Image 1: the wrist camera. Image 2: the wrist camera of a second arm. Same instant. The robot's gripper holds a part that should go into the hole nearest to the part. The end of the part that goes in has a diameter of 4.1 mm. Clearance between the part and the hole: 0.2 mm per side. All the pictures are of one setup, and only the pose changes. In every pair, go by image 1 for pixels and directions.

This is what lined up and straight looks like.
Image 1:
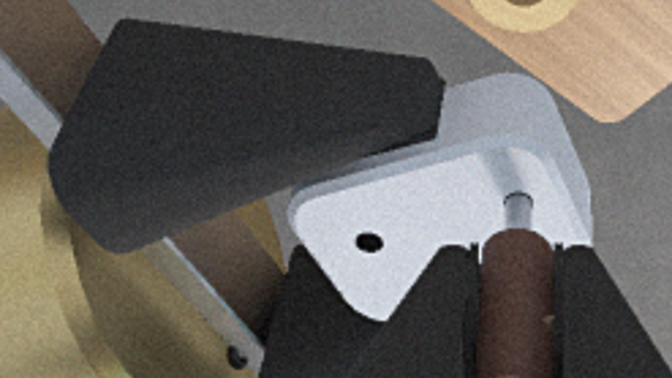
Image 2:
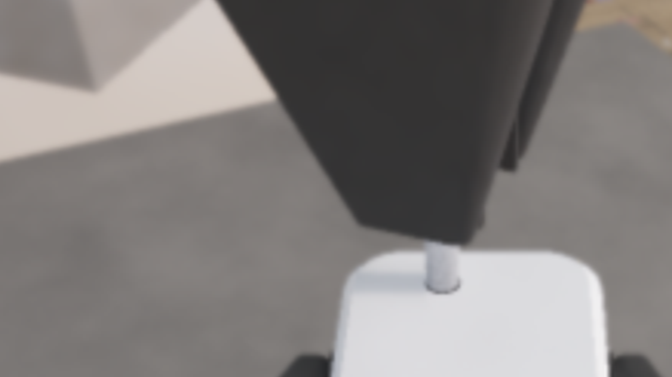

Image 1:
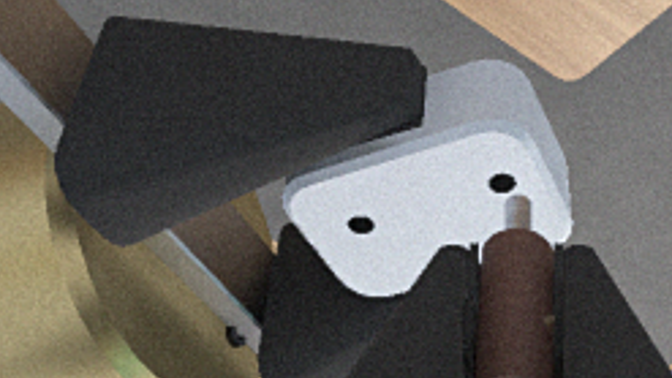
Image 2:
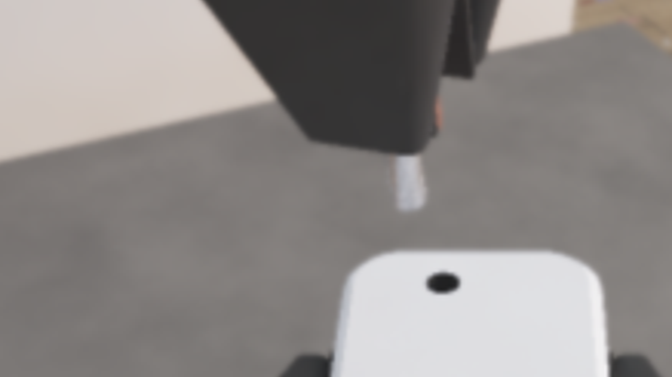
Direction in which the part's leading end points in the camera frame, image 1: [-0.01, -0.76, 0.65]
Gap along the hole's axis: 0.0097 m

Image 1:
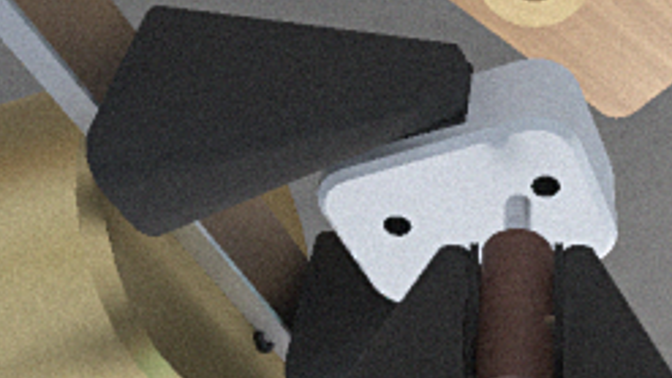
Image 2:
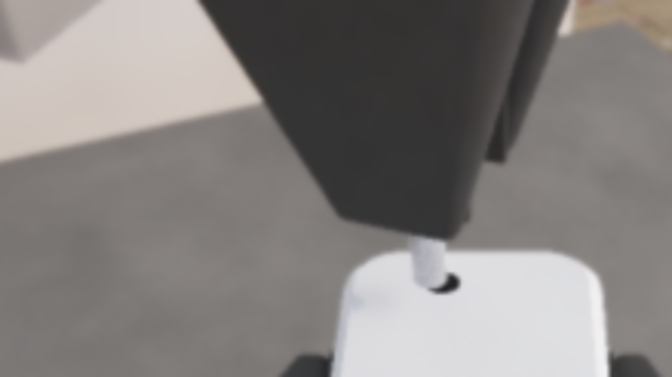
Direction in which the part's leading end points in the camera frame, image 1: [-0.01, -0.76, 0.65]
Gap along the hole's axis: 0.0039 m
